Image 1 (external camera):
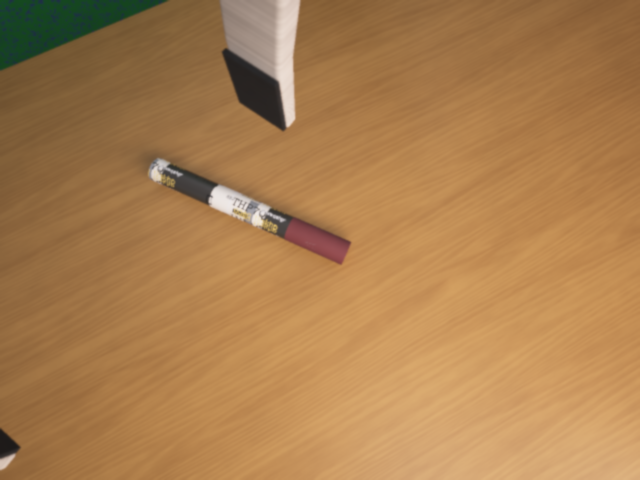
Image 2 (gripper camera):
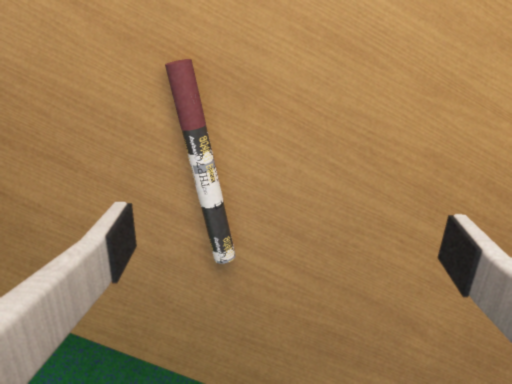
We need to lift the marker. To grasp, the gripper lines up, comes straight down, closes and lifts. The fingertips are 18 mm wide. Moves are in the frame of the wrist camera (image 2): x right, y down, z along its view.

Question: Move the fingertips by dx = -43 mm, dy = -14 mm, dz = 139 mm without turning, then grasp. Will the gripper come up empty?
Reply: No.

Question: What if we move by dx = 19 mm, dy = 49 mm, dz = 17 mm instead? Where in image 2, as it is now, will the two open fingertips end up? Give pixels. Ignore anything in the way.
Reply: (196, 345) and (472, 356)

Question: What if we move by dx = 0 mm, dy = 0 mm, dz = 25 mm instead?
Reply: (152, 221) and (414, 231)
